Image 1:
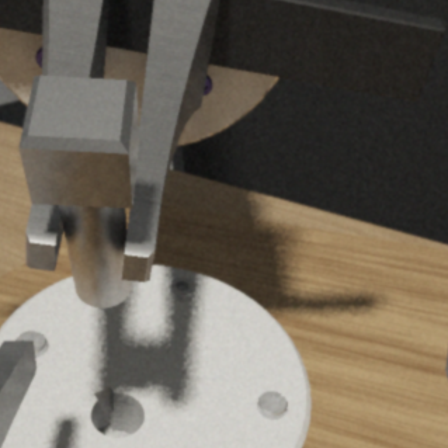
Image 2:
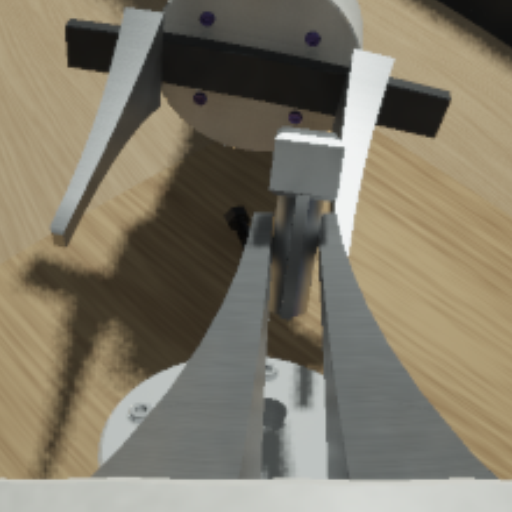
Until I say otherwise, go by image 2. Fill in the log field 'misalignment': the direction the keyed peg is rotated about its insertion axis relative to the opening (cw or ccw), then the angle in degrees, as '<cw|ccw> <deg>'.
cw 33

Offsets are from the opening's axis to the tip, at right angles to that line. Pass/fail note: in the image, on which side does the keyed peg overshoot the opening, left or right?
Right

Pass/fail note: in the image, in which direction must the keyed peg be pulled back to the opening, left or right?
Left

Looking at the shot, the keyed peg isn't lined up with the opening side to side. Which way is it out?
Right

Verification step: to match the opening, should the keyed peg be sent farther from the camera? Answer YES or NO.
YES

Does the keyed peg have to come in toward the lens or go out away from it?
out

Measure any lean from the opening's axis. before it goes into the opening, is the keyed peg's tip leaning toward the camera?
yes

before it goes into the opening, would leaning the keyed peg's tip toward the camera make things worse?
yes

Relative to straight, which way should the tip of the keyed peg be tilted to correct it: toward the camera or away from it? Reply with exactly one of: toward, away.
away

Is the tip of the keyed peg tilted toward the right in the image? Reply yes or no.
no

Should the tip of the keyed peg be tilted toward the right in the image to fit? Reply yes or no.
yes

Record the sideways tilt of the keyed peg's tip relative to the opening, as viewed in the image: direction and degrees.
Left, 5°
